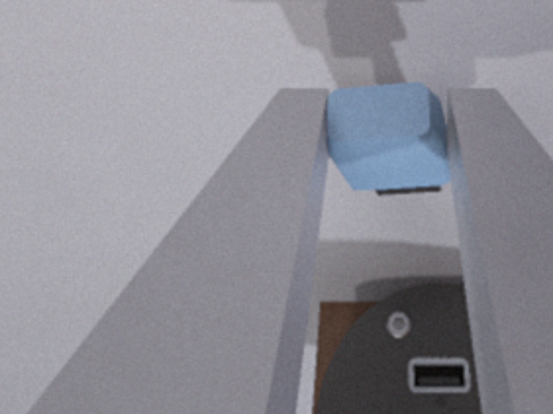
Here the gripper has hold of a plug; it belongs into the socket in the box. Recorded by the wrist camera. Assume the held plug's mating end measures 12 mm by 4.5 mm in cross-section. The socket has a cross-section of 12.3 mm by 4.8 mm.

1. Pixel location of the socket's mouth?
(439, 375)
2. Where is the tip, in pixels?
(409, 181)
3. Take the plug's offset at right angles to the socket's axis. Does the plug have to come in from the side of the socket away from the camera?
Yes
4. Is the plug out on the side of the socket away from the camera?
Yes
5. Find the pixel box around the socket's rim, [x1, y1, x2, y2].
[413, 363, 465, 387]
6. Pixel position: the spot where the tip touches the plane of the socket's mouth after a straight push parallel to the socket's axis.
(403, 343)
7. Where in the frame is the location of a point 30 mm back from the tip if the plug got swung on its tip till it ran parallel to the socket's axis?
(413, 76)
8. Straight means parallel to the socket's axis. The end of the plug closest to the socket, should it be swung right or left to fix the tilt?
It should be swung left.
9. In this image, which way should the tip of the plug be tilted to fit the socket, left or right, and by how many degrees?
Left, 7 degrees
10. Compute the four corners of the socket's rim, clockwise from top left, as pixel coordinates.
(413, 363), (464, 363), (465, 387), (413, 387)
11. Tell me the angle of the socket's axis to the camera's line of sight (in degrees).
18°
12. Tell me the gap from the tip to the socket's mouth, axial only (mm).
72.9 mm
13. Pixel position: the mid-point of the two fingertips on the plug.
(388, 116)
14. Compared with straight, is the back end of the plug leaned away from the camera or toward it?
Toward the camera
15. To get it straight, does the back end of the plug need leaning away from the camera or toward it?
Away from the camera
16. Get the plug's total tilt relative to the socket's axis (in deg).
17°
